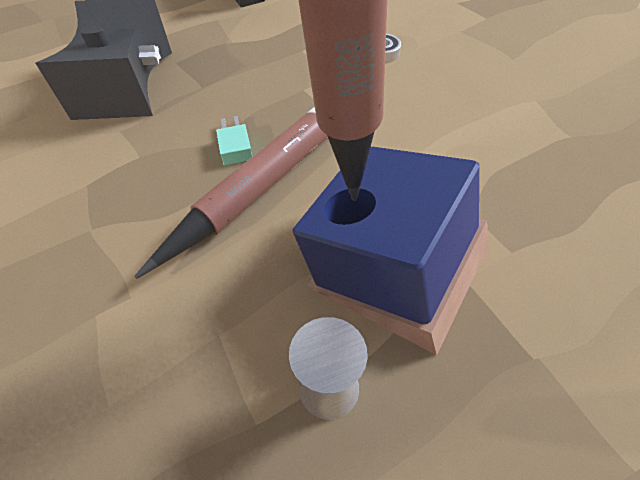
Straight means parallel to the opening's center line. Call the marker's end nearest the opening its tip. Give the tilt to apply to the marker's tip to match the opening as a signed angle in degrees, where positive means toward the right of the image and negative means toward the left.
+6.5°
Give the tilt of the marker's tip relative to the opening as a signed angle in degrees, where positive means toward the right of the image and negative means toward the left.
-6.5°
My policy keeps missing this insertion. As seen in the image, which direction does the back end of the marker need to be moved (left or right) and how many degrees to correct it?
Left, 6.5 degrees
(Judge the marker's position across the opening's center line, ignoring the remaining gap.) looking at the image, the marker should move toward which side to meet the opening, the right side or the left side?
the left side
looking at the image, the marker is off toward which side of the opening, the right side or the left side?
the right side
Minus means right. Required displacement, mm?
2.5 mm
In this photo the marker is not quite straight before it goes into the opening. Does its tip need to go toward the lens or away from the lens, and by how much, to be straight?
Toward the lens, 15.8°
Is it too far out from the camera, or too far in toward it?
Too far in toward the camera, 10.2 mm.
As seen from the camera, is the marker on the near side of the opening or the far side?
near
